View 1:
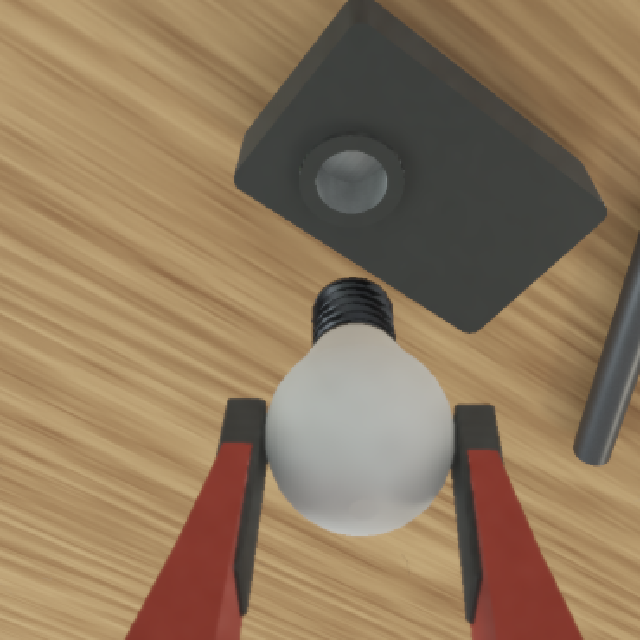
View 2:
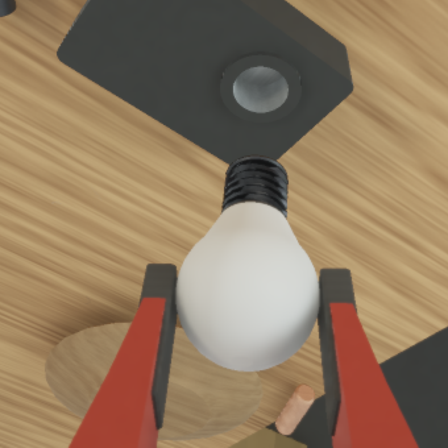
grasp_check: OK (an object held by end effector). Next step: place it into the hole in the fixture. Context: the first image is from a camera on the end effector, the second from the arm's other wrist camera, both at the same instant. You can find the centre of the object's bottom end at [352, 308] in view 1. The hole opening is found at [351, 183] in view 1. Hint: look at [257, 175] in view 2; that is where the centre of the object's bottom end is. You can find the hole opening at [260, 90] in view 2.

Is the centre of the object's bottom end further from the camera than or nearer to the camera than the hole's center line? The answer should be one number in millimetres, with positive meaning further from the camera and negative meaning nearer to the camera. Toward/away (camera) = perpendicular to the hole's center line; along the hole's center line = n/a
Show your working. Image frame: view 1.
View 1: leading end at [352, 308], hole at [351, 183]
View 2: leading end at [257, 175], hole at [260, 90]
Let g be the gap along the axis, d the offset away from view 1's camera, and s the offset to the right in view 1
s ≈ 0.0 mm
In view 1 it looks 26.2 mm out along the axis: 0.49 g + 0.87 d = 26.2
In view 2 it looks 22.8 mm out along the axis: 0.56 g - 0.83 d + 0.01 s = 22.8
Solving: g = 46.5 mm, d = 3.9 mm
Answer: 3.9
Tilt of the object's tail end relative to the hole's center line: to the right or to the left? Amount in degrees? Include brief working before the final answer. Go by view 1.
Leading end at [352, 308]
50 mm back along its center line: [363, 498]
If it were straight, that would be at [352, 511]
The difference has a component of 10.4 px to the right
At about 6.51 px/mm, that's 10.4 / 6.51 = 1.6 mm
Its tail end leans asin(1.6 / 50) = 2° that way, so its leading end points to the left
Answer: 2° right
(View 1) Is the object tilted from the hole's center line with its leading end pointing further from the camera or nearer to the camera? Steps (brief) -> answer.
Leading end at [352, 308]
50 mm back along its center line: [363, 498]
If it were straight, that would be at [352, 511]
The difference has a component of 13.0 px nearer to the camera
At about 4.22 px/mm, that's 13.0 / 4.22 = 3.1 mm
Its tail end leans asin(3.1 / 50) = 4° that way, so its leading end points further from the camera
Answer: further
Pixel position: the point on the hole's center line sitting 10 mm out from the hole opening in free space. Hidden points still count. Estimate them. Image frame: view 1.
[351, 203]
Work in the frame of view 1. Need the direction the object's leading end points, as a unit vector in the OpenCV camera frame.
[-0.02, -0.48, 0.87]
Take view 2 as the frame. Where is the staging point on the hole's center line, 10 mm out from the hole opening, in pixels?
[259, 107]
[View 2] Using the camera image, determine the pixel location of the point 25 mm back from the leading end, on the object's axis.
[250, 251]
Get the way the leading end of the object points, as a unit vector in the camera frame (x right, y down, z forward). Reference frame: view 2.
[0.09, -0.66, 0.74]
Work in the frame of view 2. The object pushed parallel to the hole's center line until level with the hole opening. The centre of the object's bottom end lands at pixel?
[260, 80]
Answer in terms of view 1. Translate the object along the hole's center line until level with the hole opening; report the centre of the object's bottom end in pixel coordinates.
[351, 196]
